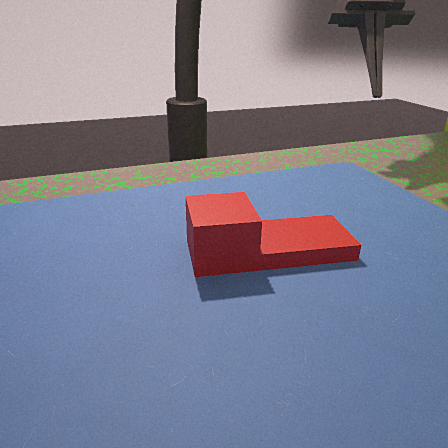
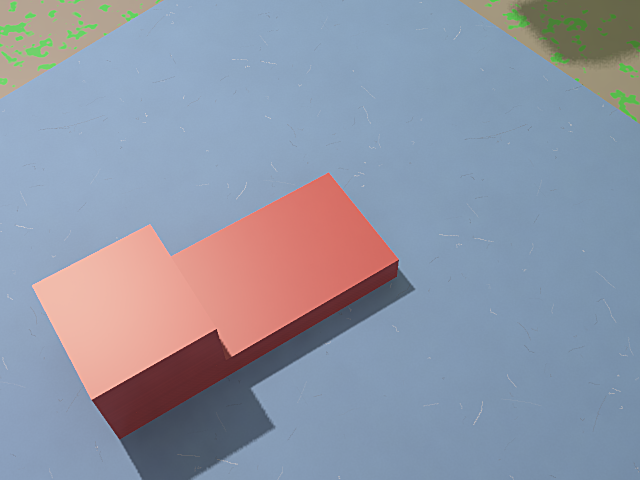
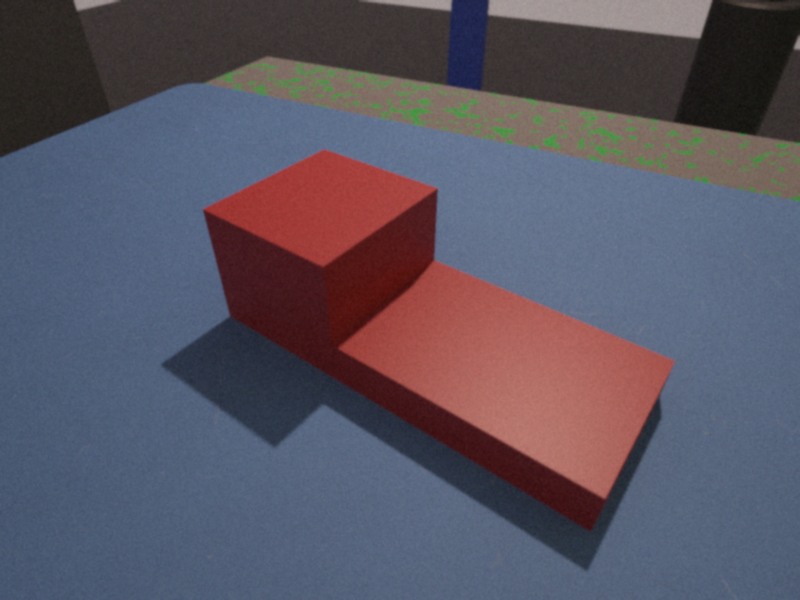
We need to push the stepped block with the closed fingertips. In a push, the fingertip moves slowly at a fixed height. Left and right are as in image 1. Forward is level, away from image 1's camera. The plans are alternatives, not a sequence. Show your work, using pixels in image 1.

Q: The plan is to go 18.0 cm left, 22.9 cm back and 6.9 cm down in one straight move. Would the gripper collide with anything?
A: Path of the gripper's tip: (377, 97) to (227, 244)
Height above the table: 10.2 cm to 3.3 cm
After 25.4 cm, a finger hits the stepped block at (254, 209).
Answer: Yes

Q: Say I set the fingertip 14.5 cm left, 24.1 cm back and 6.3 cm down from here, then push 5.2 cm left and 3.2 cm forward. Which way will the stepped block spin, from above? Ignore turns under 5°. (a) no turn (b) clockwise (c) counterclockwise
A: Center of mass: (250, 235)
Path: (275, 245) to (205, 224)
Looking along the push, its line passes 3.7 cm left of the center of mass.
Pushing on the left turns it clockwise.
Answer: b

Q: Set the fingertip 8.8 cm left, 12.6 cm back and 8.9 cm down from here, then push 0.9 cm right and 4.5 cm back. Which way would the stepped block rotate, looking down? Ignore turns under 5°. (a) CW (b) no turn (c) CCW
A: Center of mass: (250, 235)
Path: (316, 210) to (336, 231)
Looking along the push, its line passes 8.1 cm left of the center of mass.
Pushing on the left turns it clockwise.
Answer: a

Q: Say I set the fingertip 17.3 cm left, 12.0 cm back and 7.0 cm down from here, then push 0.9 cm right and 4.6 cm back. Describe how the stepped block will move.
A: Center of mass: (250, 235)
Path: (232, 189) to (243, 209)
Looking along the push, its line passes 0.1 cm right of the center of mass.
That leaves almost no lever to turn it.
Answer: It slides along with almost no turn.

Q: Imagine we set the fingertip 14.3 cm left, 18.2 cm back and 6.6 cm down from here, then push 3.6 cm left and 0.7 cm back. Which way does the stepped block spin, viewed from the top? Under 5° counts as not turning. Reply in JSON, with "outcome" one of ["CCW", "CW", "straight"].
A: Center of mass: (250, 235)
Path: (269, 213) to (227, 216)
Looking along the push, its line passes 0.2 cm right of the center of mass.
That leaves almost no lever to turn it.
Answer: {"outcome": "straight"}
